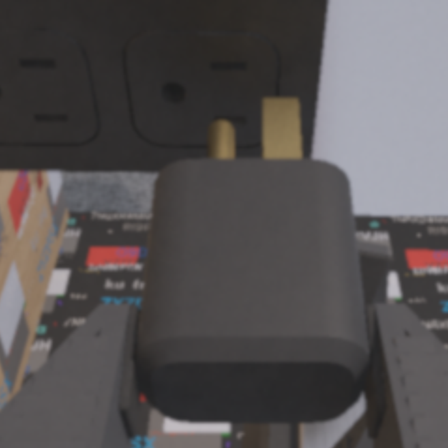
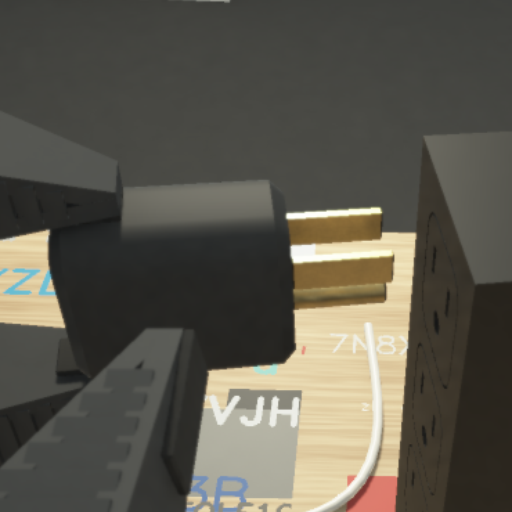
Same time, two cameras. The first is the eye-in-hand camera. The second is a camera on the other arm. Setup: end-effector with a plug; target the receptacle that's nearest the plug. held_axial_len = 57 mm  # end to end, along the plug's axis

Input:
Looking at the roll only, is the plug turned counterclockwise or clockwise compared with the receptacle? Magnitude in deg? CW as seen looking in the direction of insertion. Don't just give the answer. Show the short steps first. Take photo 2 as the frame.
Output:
Across its leading end, its midline runs from (385, 299) to (388, 231)
Matched to the receptacle, that would run from (384, 298) to (388, 231)
So it's rolled about 1° counterclockwise
Answer: counterclockwise, 1°

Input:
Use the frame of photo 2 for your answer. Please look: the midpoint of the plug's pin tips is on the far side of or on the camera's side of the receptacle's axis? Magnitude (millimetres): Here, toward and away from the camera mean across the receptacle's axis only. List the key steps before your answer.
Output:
Photo 2: leading end at (386, 266), receptacle at (438, 301)
Photo 1: leading end at (252, 128), receptacle at (203, 93)
Let g be the gap along the axis, d the offset away from photo 2's camera, and s the offset downward in photo 2
s ≈ -7.5 mm
In photo 2 it looks 9.2 mm out along the axis: 0.98 g + 0.2 d = 9.2
In photo 1 it looks 9.5 mm across the axis (right is positive): -0.73 d - 0.68 s = 9.5
Solving: g = 10.6 mm, d = -6.0 mm
Answer: camera's side, 6.0 mm

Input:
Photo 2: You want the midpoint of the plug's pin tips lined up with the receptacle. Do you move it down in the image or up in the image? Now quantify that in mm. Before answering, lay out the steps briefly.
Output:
Leading end at (386, 266), receptacle at (438, 301)
Gap along the axis ≈ 10.7 mm
Pushed straight in, it lands at (441, 262)
Its miss has a component of 38.7 px up in the image
Scale that way ≈ 5.18 px/mm
Offset = 38.7 / 5.18 = 7.5 mm
Answer: down, 7.5 mm
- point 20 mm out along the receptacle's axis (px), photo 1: (198, 164)
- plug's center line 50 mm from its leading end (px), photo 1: (252, 352)
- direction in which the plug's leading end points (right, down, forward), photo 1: [0.00, -0.82, 0.57]
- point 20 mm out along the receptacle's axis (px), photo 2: (337, 309)
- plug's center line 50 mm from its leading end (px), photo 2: (110, 286)
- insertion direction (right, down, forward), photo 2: [0.98, -0.09, 0.17]
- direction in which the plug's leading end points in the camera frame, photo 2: [0.98, -0.09, 0.17]
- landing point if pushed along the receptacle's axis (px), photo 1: (252, 92)
